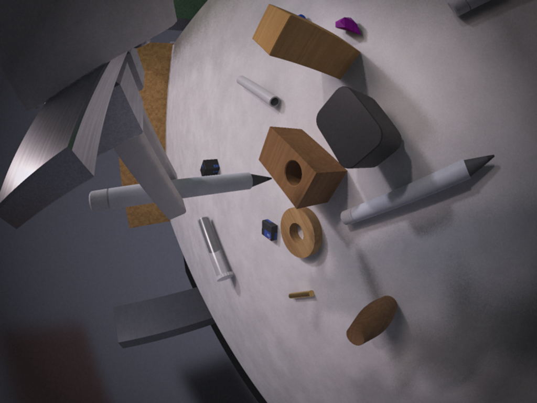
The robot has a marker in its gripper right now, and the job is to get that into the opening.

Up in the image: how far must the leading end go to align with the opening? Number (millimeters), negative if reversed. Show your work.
Leading end at [271, 178], opening at [292, 173]
Gap along the axis ≈ 17.6 mm
Pushed straight in, it lands at [290, 176]
Its miss has a component of 3.2 px down in the image
Scale that way ≈ 1.33 px/mm
Offset = 3.2 / 1.33 = 2.4 mm
Answer: 2.4

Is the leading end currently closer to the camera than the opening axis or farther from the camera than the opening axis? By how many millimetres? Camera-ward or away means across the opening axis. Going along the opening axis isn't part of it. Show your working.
Leading end at [271, 178], opening at [292, 173]
Gap along the axis ≈ 17.6 mm
Pushed straight in, it lands at [290, 176]
Its miss has a component of 2.3 px farther from the camera
Scale that way ≈ 0.85 px/mm
Offset = 2.3 / 0.85 = 2.7 mm
Answer: 2.7 mm farther
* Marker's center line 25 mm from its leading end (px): [239, 181]
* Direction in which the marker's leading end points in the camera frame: [0.82, -0.14, 0.55]
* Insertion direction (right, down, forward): [0.82, -0.14, 0.55]
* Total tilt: 0 degrees
